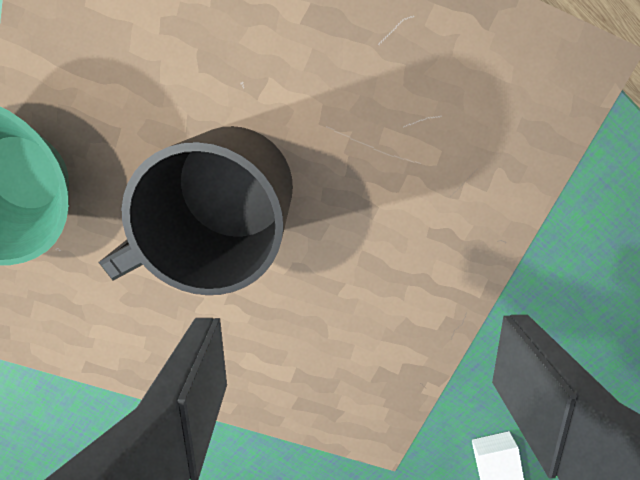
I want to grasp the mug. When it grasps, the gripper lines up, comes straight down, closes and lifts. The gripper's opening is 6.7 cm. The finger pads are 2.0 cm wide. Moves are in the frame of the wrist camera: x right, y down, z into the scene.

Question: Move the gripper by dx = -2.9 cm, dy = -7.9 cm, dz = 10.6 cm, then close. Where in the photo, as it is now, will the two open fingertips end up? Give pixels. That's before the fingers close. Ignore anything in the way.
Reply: (216, 137) and (349, 136)

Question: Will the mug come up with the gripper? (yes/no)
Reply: no
